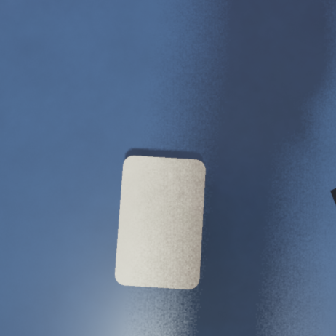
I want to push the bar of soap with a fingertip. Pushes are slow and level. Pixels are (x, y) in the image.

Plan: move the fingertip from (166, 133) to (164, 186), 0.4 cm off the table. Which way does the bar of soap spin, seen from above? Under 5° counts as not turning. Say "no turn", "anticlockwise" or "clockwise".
no turn

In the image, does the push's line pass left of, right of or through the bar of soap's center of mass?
Through it

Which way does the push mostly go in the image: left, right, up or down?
down
